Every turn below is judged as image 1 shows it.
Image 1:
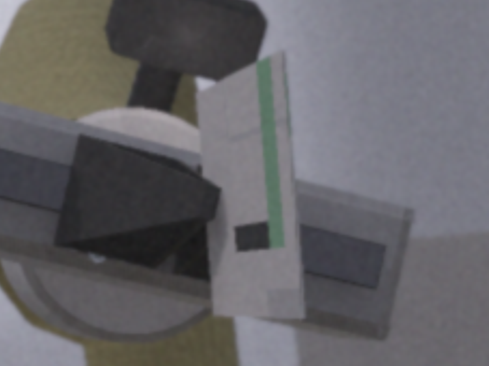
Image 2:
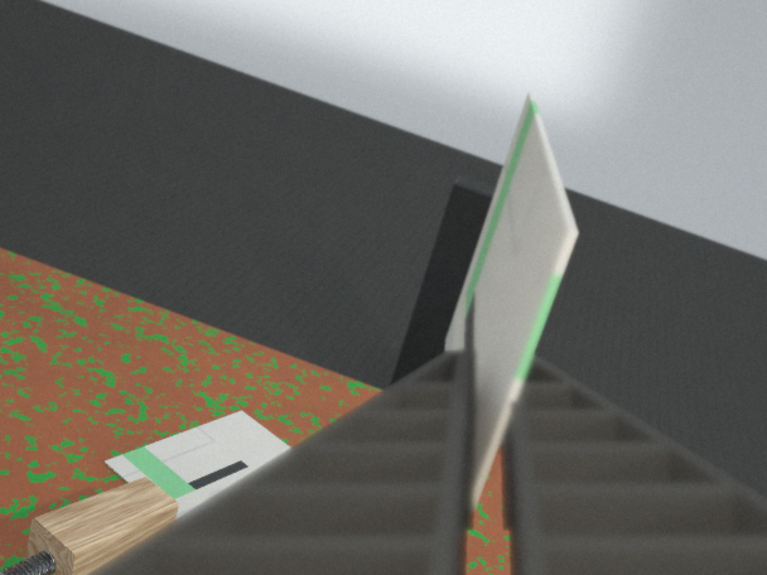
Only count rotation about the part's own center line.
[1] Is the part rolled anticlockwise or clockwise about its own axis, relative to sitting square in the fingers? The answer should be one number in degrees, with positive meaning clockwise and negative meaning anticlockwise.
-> -18
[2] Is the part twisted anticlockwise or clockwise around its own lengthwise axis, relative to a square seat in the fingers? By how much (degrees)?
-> anticlockwise, 18°
